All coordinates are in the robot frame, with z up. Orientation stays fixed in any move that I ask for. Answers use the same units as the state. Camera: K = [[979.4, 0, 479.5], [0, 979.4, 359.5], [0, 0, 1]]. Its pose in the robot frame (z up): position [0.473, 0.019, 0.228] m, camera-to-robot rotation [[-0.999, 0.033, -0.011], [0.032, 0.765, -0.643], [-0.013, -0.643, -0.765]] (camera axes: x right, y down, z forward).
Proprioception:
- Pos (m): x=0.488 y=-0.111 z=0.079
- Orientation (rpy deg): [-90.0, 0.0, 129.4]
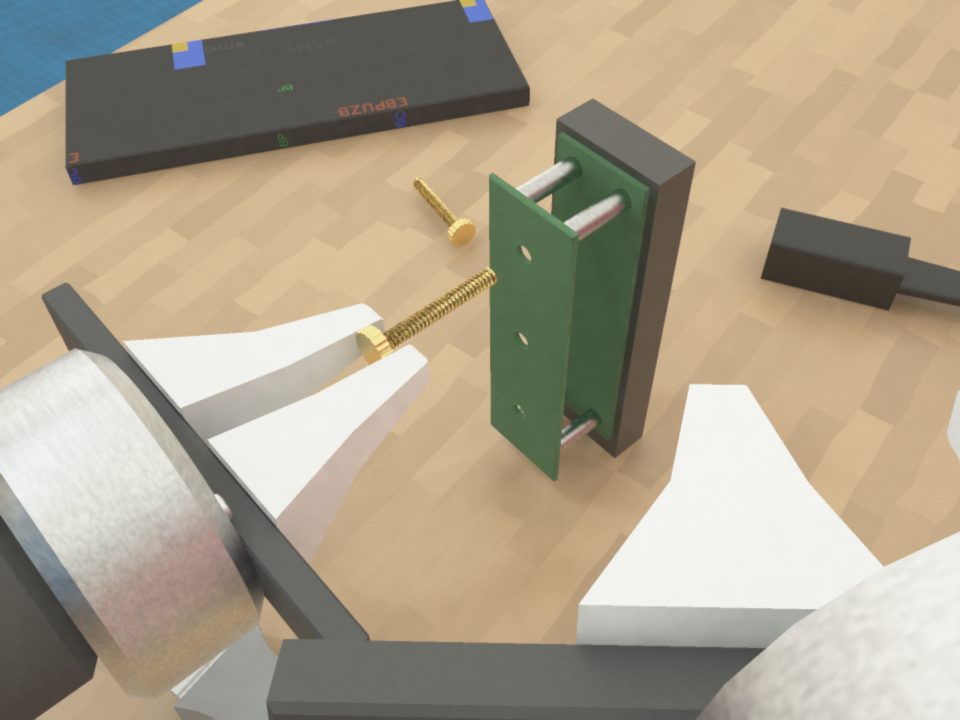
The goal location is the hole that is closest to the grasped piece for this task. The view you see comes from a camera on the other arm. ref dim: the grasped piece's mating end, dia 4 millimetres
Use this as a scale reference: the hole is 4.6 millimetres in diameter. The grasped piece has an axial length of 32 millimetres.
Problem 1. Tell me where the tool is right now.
x=0.488 y=-0.111 z=0.079
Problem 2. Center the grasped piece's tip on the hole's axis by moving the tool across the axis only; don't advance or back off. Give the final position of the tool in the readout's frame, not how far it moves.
x=0.488 y=-0.111 z=0.079
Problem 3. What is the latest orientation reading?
[-90.0, 0.0, 129.4]
